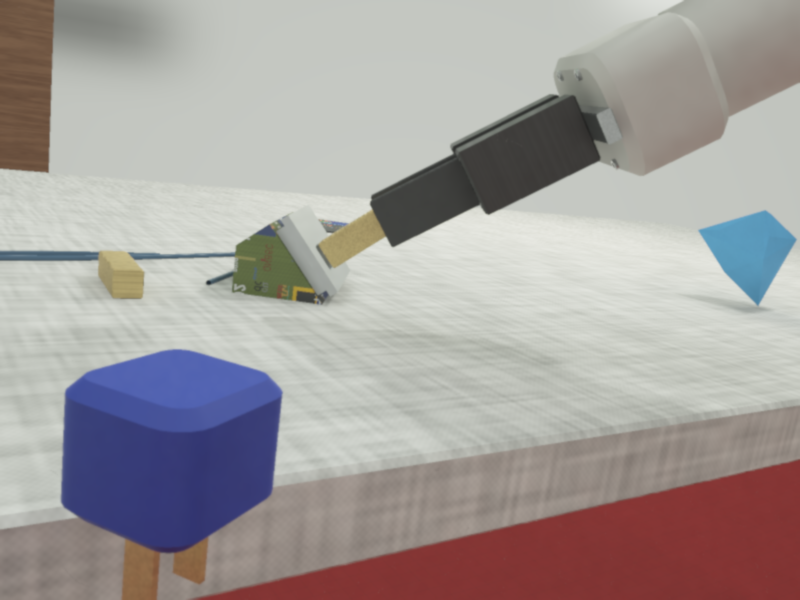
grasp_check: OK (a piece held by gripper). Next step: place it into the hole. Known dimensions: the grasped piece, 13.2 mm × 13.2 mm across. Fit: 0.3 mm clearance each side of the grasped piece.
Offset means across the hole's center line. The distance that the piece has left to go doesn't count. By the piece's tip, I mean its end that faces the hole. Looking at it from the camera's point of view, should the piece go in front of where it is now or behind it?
behind

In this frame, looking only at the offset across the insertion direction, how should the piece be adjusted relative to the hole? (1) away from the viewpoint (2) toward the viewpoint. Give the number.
1
